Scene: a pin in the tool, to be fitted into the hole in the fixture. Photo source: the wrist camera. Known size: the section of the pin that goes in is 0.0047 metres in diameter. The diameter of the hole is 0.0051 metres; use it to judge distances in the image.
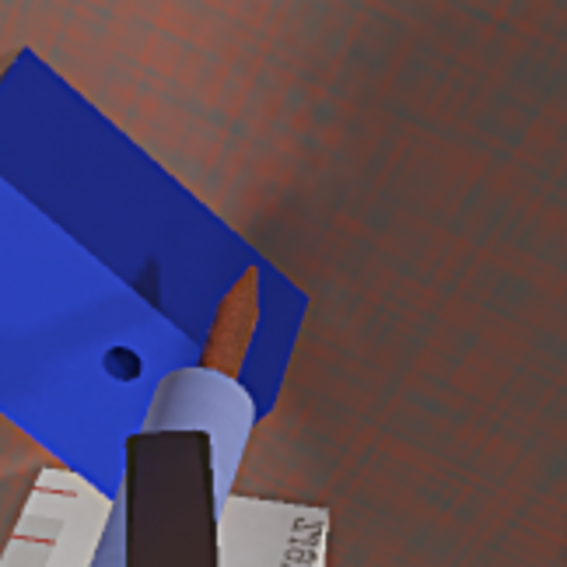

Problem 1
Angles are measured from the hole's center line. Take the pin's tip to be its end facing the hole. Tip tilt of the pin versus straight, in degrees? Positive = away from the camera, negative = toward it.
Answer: -11°
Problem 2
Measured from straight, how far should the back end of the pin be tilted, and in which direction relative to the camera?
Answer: 11°, toward the camera
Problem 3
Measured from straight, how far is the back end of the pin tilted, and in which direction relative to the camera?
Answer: 11°, away from the camera
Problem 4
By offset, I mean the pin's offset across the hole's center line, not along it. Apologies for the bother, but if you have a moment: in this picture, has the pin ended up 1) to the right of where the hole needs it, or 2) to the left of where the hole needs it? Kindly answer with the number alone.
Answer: 1
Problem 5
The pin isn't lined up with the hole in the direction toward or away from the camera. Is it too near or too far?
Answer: Too near
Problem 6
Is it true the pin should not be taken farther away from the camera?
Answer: No
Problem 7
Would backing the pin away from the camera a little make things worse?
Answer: No
